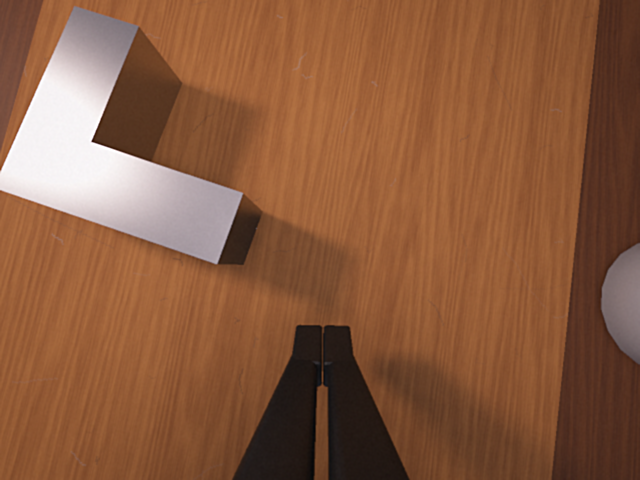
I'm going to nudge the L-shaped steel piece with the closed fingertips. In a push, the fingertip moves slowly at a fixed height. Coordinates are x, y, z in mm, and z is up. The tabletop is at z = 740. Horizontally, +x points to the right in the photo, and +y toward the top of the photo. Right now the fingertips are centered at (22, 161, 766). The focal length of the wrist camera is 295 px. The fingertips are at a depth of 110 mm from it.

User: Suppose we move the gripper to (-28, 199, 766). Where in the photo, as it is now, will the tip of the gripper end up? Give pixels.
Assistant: (194, 234)

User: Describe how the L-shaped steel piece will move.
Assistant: It slides along with almost no turn.
